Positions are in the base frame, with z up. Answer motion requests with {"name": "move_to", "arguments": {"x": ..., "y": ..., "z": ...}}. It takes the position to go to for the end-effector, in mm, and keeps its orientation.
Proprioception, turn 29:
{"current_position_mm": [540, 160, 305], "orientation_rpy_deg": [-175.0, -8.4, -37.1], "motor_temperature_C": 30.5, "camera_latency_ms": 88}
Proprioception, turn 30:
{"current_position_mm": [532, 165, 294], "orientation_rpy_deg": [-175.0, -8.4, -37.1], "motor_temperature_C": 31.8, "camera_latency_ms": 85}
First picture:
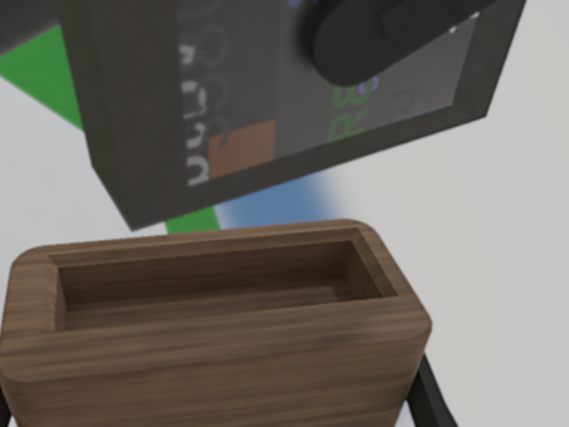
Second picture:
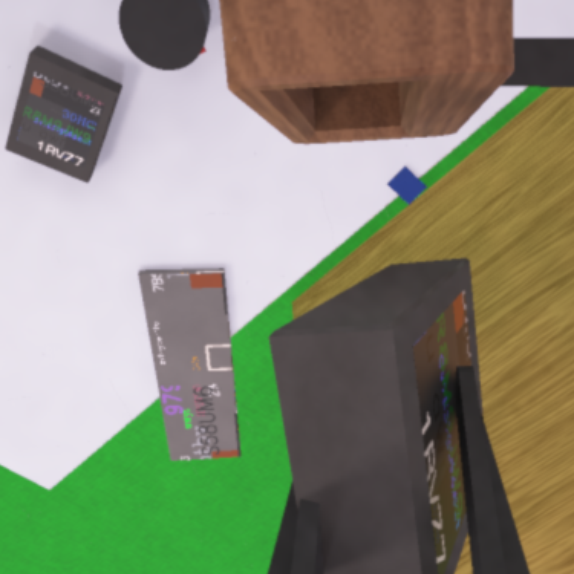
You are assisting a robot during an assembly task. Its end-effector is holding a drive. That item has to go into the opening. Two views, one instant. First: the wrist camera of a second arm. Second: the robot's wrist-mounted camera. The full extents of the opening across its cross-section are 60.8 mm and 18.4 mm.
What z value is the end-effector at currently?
294
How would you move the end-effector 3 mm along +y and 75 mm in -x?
{"name": "move_to", "arguments": {"x": 457, "y": 168, "z": 294}}
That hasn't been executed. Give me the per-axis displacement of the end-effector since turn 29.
[-8, 5, -11]
